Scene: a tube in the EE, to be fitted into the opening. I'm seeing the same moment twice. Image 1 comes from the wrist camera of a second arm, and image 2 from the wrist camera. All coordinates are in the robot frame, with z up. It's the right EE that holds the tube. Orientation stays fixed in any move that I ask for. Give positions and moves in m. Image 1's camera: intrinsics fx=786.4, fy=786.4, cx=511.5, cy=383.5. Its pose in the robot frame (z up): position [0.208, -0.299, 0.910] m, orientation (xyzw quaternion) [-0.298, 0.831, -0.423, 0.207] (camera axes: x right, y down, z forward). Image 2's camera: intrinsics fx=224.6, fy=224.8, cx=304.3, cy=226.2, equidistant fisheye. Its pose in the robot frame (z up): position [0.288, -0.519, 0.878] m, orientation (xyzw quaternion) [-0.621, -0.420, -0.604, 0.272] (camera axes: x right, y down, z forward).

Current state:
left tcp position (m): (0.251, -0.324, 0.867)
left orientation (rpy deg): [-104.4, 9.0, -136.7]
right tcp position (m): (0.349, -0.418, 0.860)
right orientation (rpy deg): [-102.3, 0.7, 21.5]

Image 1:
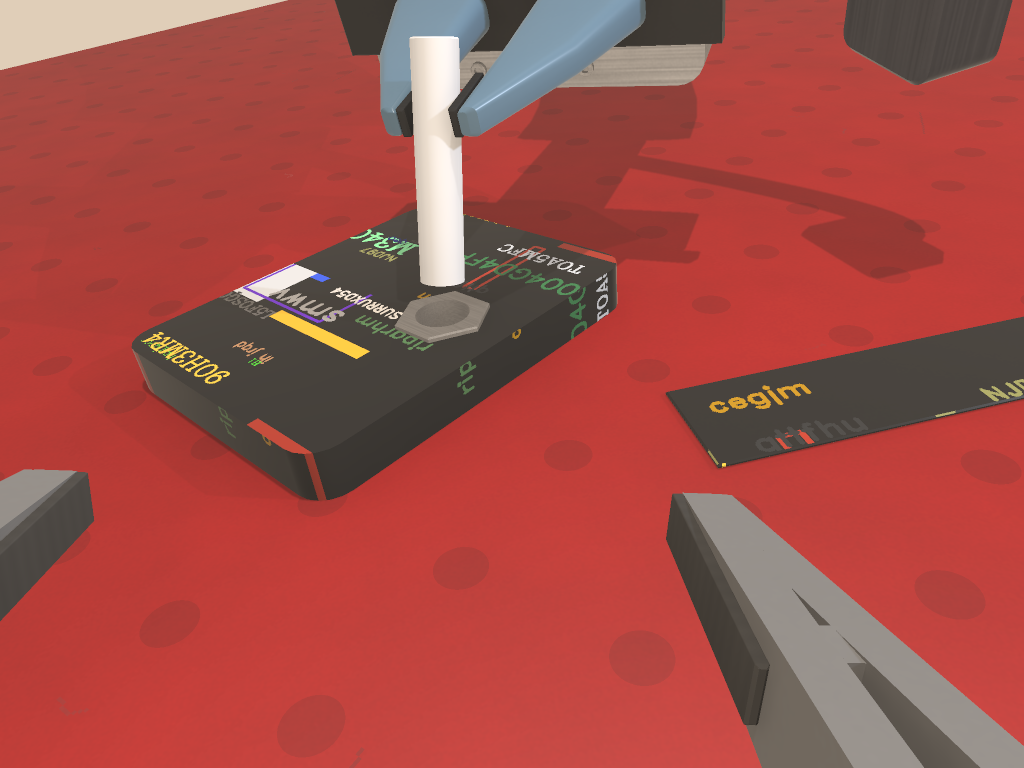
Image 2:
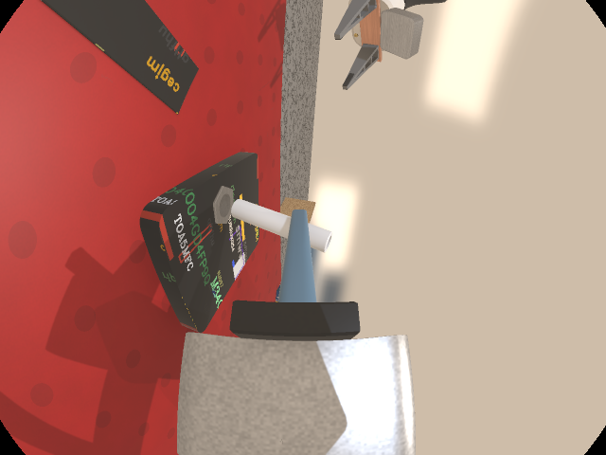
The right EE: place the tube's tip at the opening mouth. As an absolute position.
(0.349, -0.417, 0.851)
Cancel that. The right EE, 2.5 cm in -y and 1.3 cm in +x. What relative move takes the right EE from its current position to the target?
(0.013, -0.025, 0.000)
